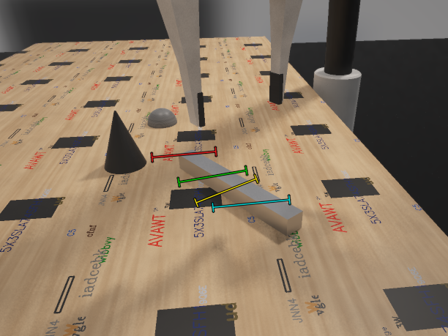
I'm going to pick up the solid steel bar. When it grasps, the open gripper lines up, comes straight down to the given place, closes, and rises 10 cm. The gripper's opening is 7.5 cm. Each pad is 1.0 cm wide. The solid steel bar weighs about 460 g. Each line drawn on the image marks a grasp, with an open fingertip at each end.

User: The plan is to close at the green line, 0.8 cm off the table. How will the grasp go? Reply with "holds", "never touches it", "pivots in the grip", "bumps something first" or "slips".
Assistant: pivots in the grip
